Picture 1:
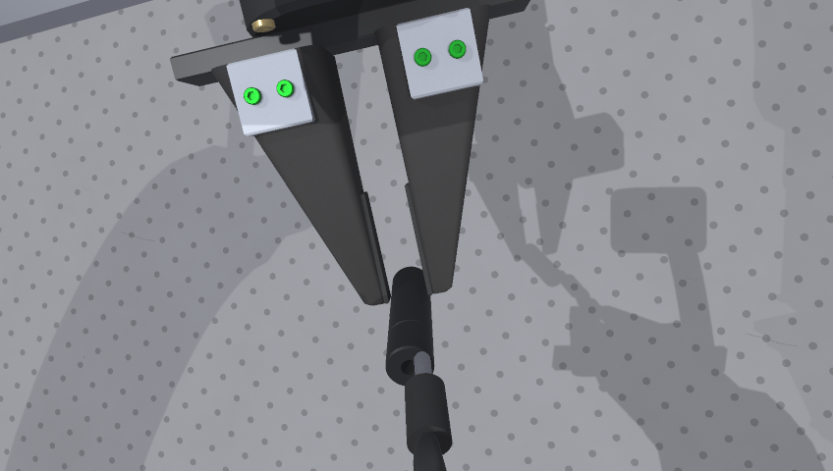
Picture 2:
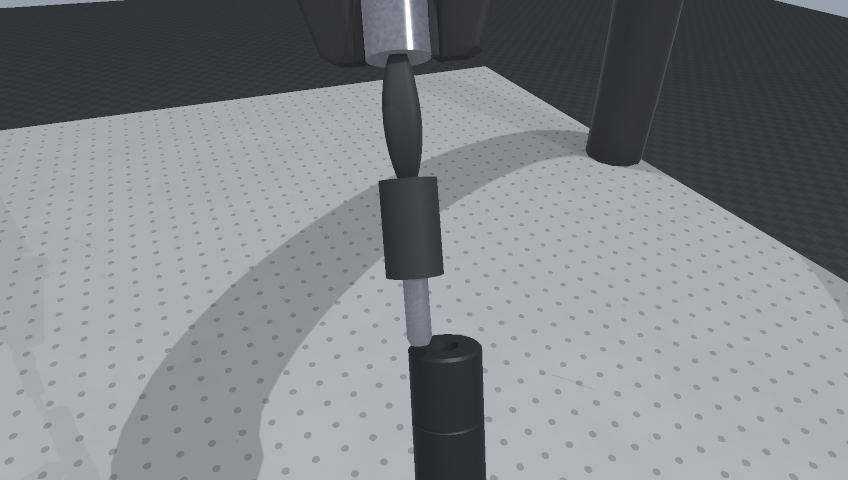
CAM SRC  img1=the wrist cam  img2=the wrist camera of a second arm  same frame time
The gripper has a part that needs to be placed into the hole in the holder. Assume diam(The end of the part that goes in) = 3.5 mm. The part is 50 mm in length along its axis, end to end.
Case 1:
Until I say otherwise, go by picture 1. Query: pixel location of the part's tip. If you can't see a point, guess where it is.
(421, 356)
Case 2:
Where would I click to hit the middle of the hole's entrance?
(409, 367)
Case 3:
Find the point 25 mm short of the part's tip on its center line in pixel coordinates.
(430, 451)
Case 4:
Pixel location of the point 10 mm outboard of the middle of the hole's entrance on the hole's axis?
(409, 397)
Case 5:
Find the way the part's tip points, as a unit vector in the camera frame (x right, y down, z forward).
[-0.05, -0.47, 0.88]
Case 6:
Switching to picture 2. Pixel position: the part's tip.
(420, 343)
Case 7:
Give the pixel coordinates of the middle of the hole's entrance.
(444, 345)
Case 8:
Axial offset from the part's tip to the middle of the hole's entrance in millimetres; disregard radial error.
1.8 mm
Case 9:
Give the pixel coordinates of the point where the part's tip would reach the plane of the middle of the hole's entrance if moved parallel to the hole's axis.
(420, 355)
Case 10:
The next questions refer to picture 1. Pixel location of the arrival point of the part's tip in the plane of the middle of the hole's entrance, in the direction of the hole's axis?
(421, 351)
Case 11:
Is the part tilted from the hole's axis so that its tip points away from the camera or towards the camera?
towards
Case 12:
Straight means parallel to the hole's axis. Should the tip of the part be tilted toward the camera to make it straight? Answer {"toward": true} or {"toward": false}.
{"toward": false}
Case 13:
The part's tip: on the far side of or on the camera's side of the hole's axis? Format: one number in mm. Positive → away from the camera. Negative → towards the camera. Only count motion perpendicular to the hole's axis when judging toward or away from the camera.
-4.3
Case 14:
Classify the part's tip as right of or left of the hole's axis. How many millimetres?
right, 2.6 mm
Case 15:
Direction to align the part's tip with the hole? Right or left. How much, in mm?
left, 2.6 mm
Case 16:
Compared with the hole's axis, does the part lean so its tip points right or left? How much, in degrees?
left, 3°
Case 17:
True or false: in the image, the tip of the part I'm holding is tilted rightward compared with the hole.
False
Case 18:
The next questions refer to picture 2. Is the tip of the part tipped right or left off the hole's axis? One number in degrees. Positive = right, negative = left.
1
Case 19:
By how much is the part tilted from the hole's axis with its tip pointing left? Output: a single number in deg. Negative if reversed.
-1
